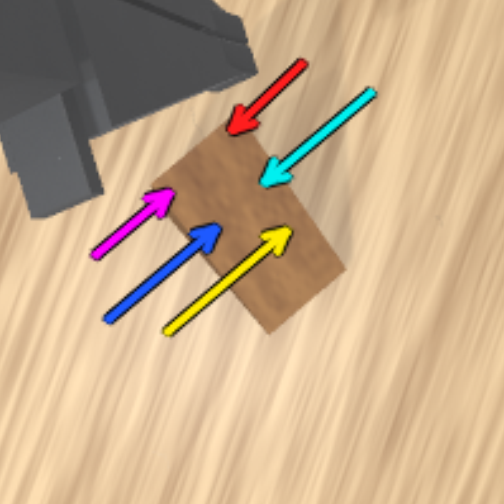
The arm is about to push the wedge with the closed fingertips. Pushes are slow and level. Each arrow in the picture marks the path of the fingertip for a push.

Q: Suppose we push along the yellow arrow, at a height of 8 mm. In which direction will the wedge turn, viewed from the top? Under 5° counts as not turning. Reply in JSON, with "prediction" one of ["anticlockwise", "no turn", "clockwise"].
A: {"prediction": "anticlockwise"}
